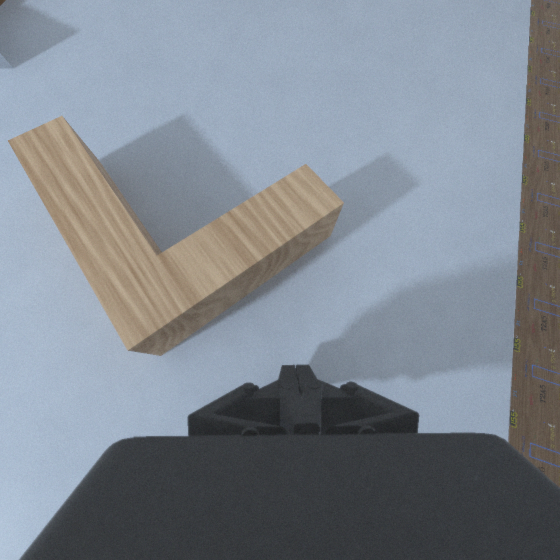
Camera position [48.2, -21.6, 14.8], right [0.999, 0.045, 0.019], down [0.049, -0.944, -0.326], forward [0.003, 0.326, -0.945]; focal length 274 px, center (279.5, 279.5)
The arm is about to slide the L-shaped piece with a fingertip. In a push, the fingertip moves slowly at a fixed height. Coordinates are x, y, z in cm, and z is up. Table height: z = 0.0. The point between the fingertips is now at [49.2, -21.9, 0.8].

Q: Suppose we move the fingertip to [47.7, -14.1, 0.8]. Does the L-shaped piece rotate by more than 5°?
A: Yes
